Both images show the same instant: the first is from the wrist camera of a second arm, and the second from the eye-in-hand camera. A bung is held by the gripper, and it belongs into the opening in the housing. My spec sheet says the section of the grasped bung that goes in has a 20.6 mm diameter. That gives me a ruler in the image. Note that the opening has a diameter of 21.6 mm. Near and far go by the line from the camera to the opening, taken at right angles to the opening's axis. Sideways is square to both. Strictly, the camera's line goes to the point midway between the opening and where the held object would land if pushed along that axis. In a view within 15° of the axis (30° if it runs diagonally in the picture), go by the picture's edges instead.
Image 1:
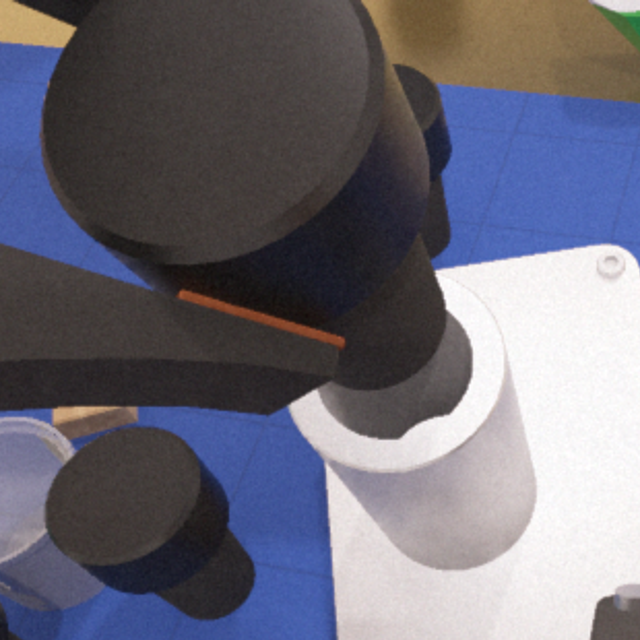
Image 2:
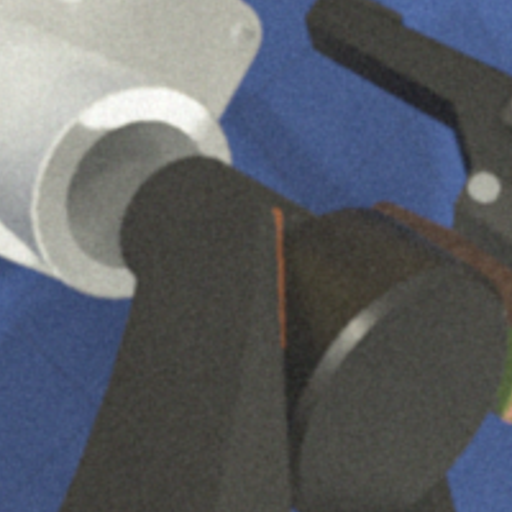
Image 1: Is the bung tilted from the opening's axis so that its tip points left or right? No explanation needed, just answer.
right
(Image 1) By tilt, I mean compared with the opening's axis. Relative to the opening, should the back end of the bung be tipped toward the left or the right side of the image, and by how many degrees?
Toward the right side, 6 degrees
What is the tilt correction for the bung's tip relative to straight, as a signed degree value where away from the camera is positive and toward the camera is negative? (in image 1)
-3°
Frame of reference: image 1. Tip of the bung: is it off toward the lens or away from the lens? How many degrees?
Away from the lens, 3°
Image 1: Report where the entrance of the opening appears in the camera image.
(394, 365)
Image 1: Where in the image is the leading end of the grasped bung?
(373, 319)
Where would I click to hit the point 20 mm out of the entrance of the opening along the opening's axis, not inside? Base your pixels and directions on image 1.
(355, 285)
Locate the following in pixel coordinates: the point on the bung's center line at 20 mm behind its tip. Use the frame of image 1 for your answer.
(310, 235)
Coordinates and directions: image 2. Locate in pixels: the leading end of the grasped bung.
(184, 222)
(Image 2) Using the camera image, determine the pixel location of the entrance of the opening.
(140, 194)
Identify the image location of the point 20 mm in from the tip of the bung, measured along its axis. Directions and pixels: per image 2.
(276, 296)
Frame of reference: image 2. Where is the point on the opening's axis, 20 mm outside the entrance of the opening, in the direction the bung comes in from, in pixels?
(218, 245)
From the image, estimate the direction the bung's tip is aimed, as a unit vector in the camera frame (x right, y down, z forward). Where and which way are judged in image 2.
[-0.60, -0.36, 0.72]
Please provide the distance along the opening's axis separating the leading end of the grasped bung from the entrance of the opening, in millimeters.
12.0
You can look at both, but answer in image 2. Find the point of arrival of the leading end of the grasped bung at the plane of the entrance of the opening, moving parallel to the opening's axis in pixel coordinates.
(139, 193)
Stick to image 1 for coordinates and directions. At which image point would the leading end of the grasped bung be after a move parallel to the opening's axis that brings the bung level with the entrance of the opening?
(395, 364)
